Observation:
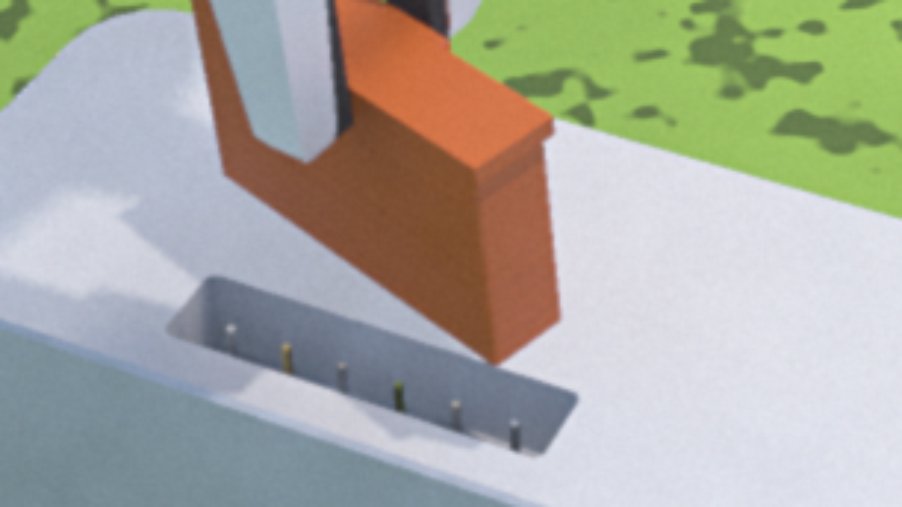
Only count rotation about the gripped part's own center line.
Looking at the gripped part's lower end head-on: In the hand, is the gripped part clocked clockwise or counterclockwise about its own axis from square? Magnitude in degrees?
10 deg counterclockwise
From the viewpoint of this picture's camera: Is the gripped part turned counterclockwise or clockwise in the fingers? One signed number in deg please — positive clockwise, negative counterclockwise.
10
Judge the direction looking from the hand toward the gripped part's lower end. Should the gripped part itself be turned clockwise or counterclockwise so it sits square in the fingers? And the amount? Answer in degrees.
10 deg counterclockwise
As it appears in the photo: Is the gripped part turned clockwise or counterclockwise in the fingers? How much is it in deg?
10 deg clockwise
